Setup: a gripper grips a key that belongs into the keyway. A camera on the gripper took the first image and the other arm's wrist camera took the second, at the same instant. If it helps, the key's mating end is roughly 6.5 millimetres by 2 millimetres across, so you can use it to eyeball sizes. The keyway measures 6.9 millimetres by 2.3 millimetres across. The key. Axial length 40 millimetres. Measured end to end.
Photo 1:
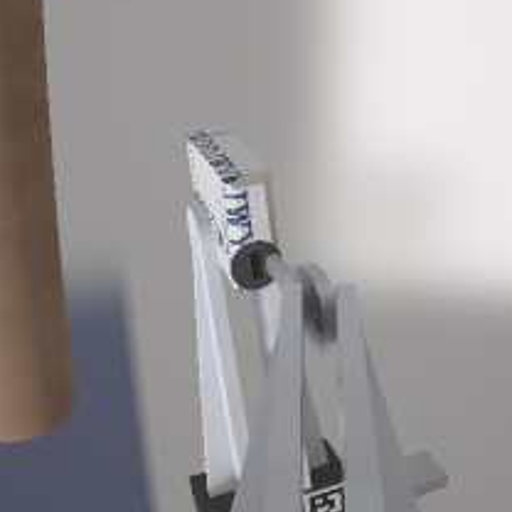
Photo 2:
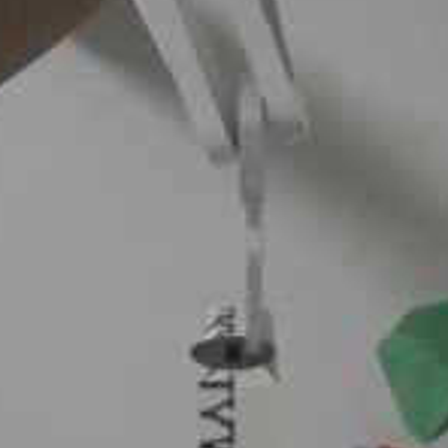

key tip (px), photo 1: [269, 263]
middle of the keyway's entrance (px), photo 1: [256, 265]
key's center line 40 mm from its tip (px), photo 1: [332, 329]
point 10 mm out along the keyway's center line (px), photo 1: [269, 283]
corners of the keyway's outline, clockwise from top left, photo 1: [249, 253], [259, 251], [263, 277], [253, 279]
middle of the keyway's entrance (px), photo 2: [233, 352]
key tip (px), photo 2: [254, 351]
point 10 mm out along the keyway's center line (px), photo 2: [232, 287]
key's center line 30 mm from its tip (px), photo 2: [253, 144]
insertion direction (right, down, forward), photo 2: [0.01, 0.97, 0.25]
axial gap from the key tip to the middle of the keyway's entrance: 0.3 mm
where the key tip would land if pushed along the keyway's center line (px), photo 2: [254, 353]
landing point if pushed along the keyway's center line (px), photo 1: [269, 263]

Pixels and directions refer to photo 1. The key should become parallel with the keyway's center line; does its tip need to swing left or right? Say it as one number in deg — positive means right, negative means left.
-1

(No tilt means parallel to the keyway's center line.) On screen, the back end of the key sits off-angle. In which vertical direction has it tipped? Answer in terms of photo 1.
Up
